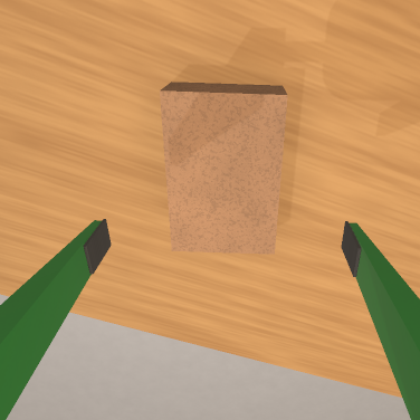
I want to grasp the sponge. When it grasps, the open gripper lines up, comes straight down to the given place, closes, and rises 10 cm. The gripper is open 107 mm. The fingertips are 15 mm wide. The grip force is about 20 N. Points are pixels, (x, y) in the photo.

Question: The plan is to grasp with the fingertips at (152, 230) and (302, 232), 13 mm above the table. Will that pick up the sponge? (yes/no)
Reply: yes
